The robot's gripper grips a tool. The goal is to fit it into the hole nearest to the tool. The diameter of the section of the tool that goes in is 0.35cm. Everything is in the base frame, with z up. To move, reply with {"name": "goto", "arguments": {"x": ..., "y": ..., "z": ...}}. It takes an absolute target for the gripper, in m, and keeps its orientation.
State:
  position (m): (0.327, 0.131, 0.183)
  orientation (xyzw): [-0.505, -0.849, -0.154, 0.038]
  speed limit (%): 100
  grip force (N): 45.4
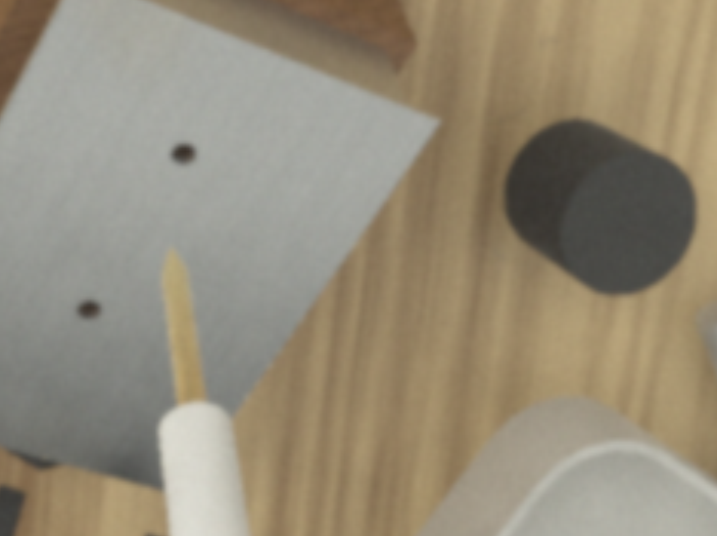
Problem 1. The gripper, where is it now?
(0.327, 0.131, 0.183)
